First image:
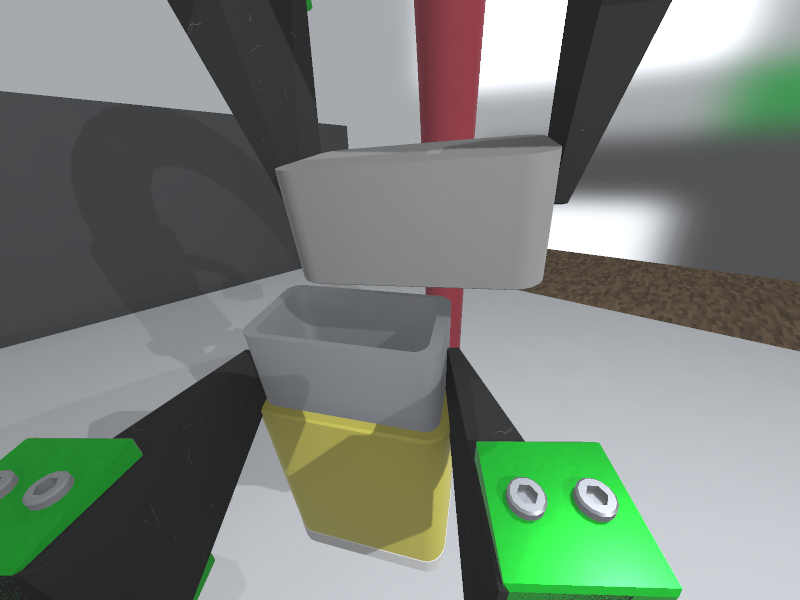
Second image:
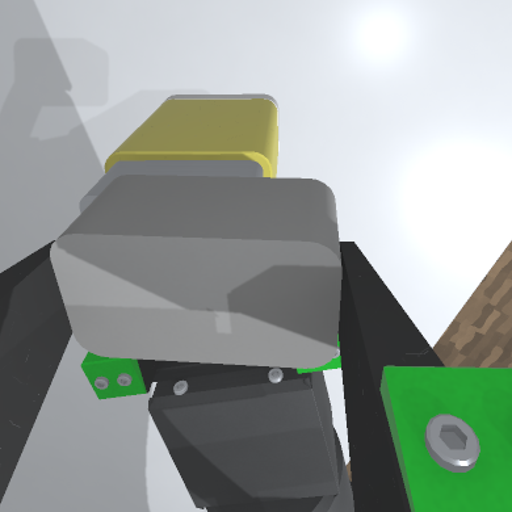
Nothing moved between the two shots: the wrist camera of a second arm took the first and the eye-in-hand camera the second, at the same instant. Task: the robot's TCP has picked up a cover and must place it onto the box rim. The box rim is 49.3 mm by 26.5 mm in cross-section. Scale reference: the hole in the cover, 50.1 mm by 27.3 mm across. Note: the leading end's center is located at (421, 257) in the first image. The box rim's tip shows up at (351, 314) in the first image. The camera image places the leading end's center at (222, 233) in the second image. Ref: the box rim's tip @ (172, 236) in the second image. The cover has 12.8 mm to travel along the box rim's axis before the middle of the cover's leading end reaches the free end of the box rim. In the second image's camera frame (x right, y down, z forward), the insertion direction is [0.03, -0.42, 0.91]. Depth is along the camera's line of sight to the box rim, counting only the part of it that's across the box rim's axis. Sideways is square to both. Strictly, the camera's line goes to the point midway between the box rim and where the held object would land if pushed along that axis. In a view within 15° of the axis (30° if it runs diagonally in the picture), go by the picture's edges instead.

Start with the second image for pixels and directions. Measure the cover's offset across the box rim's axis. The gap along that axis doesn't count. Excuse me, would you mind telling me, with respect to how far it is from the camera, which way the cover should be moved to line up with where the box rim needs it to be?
Farther from the camera
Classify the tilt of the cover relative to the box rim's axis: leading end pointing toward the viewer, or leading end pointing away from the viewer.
Toward
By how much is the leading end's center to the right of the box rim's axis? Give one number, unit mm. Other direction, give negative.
11.9
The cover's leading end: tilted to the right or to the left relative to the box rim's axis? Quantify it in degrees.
Right, 2°
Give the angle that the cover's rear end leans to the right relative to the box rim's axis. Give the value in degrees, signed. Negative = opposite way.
-2
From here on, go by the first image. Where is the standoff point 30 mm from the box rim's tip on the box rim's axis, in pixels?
(333, 195)
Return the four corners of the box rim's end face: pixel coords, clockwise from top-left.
(235, 334), (292, 283), (452, 296), (439, 360)
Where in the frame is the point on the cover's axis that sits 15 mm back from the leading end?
(417, 196)
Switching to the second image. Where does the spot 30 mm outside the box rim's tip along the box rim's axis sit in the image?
(136, 314)
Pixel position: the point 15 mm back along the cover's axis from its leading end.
(208, 273)
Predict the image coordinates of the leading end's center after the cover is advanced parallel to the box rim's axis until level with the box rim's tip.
(229, 207)
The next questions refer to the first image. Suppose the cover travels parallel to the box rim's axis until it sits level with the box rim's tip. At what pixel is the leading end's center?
(422, 300)
